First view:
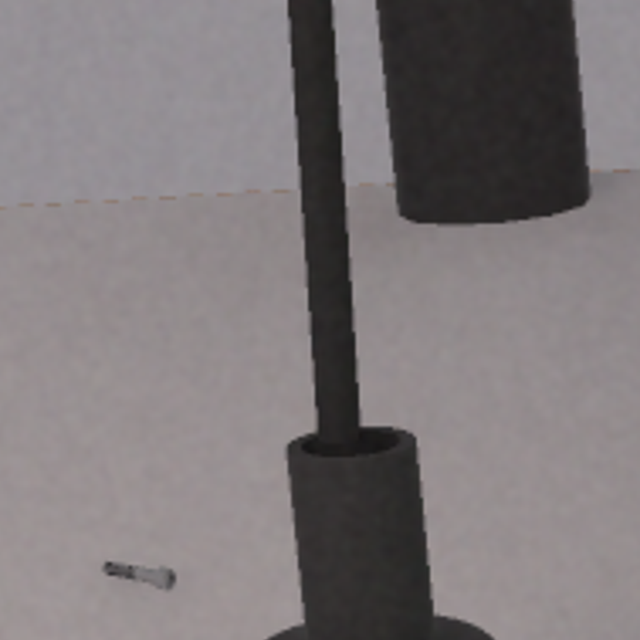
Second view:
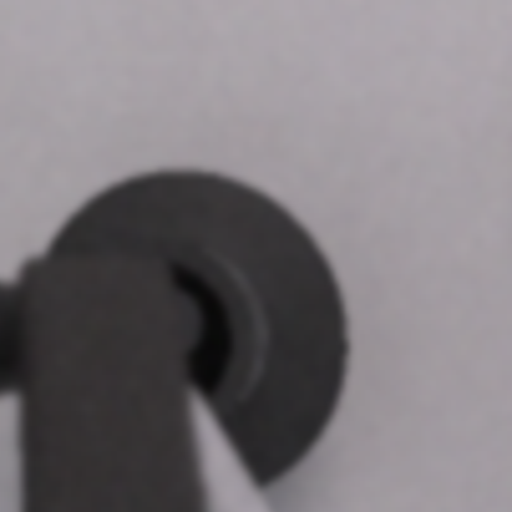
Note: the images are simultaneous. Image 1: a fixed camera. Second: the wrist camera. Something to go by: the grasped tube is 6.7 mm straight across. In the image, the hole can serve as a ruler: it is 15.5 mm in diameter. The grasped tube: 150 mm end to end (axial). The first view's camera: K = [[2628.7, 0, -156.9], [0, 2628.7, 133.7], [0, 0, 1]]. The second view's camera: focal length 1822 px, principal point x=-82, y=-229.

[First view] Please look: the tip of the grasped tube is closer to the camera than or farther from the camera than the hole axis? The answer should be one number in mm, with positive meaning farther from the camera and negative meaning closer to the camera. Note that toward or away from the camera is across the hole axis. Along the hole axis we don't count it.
-1
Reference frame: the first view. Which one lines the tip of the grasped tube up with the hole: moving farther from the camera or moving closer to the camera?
farther
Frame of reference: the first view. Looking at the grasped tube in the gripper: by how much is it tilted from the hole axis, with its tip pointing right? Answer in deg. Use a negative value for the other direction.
-2
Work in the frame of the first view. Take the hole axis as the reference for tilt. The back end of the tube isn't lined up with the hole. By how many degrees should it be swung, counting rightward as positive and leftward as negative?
-2°
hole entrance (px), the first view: x=350, y=443
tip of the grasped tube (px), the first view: x=339, y=437
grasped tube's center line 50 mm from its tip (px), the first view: x=318, y=120
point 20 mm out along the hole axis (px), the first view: x=337, y=318
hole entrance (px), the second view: x=156, y=337
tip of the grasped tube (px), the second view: x=168, y=323
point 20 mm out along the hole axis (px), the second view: x=136, y=340
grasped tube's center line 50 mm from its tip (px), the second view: x=87, y=330
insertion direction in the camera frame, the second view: [0.22, 0.27, 0.94]
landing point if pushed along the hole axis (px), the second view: x=169, y=322
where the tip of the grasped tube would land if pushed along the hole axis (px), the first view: x=340, y=446
